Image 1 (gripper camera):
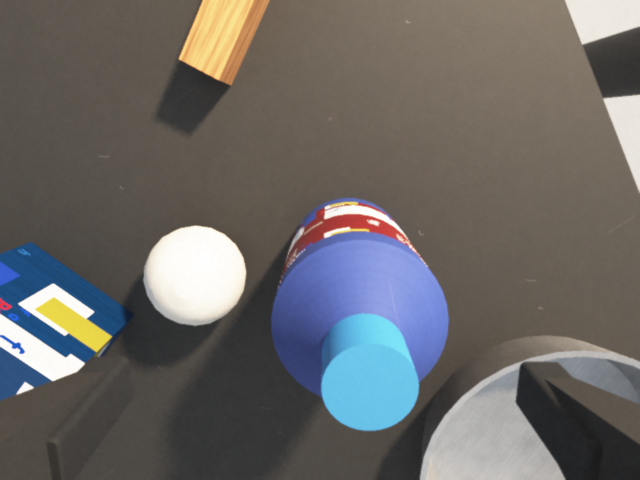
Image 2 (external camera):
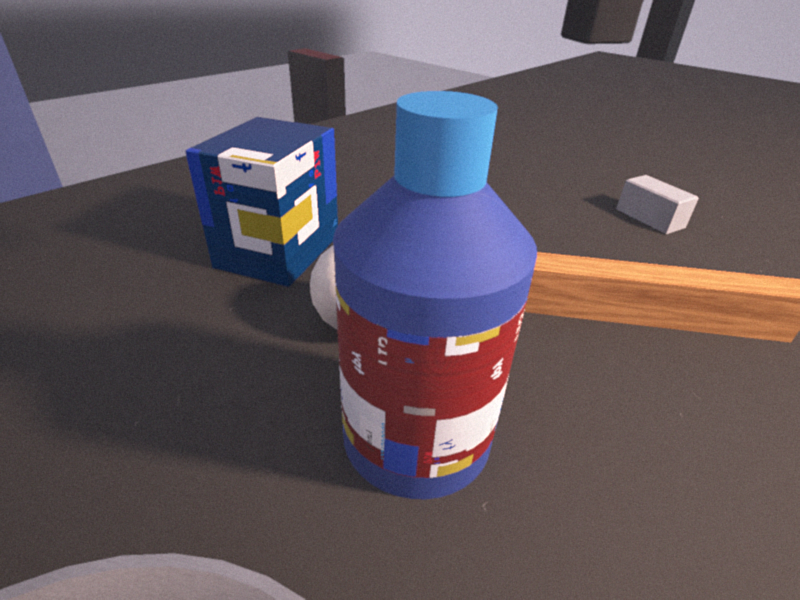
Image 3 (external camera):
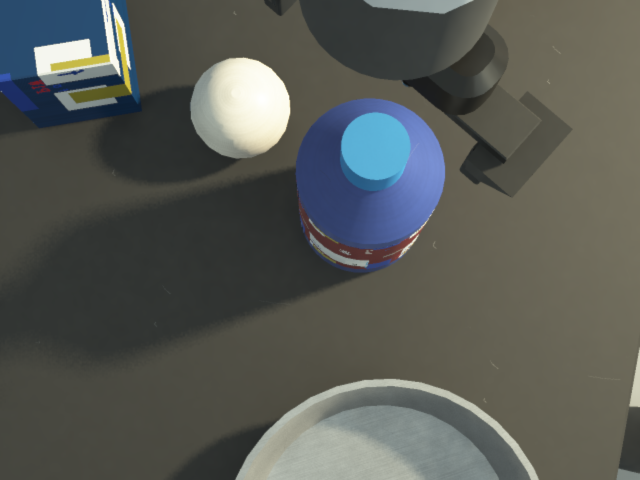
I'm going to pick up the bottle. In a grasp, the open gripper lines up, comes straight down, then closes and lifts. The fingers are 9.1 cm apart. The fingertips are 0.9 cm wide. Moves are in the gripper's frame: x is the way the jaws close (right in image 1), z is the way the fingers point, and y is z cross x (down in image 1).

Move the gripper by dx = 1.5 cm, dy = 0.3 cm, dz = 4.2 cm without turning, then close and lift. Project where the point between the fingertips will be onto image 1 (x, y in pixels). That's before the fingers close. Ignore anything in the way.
[369, 321]

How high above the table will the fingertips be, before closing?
12.2 cm

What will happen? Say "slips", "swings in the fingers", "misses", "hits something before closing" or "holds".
holds
